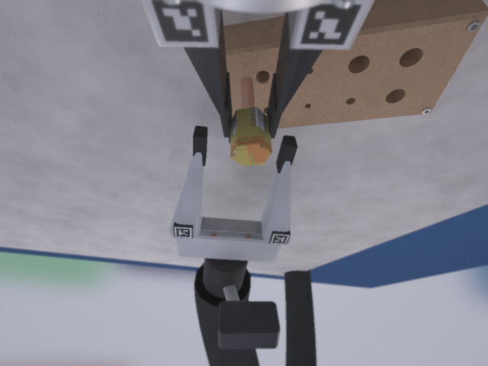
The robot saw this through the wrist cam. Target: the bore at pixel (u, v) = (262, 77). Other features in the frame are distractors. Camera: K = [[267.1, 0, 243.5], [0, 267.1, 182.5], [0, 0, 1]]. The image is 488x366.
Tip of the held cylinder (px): (246, 81)
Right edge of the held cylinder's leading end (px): (253, 80)
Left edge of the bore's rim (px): (256, 77)
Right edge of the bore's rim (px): (269, 77)
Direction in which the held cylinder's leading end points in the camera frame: [-0.03, -0.86, 0.50]
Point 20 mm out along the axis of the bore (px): (263, 100)
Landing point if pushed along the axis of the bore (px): (247, 73)
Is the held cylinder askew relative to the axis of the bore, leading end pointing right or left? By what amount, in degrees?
Left, 3°
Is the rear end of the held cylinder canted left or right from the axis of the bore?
Right
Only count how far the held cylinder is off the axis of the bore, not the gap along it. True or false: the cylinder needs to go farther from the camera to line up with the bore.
True
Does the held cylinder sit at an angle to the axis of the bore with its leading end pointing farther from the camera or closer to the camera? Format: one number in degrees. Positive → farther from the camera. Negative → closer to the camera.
0
